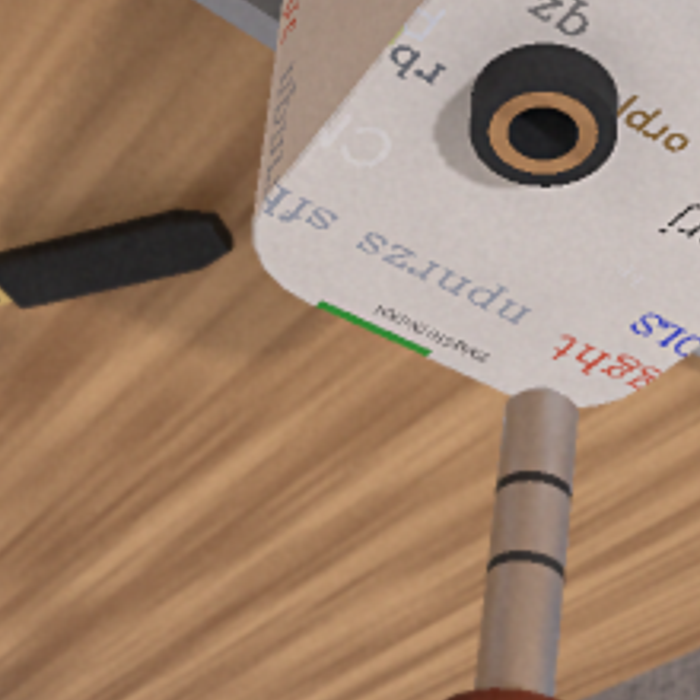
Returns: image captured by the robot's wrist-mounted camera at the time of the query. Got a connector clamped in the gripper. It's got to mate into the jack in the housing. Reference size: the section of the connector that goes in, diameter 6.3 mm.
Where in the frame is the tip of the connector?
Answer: (542, 402)

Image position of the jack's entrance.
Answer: (543, 133)

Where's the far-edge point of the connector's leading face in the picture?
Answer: (541, 418)

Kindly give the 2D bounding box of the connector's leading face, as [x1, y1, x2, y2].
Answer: [516, 386, 568, 418]

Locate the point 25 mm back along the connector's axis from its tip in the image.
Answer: (516, 664)

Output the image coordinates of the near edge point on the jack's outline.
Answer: (544, 105)

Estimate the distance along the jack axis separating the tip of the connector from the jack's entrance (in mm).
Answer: 30 mm

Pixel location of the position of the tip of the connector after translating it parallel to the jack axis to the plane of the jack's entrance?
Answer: (554, 134)

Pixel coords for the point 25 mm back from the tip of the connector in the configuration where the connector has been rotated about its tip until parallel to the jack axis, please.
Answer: (530, 666)

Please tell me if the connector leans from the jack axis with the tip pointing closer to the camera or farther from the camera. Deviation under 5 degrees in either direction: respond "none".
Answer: none

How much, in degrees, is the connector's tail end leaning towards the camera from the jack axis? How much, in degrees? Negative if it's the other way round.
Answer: +1

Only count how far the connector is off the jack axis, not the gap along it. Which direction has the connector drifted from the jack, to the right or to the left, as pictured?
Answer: It has drifted to the right.

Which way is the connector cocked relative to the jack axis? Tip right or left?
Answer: right
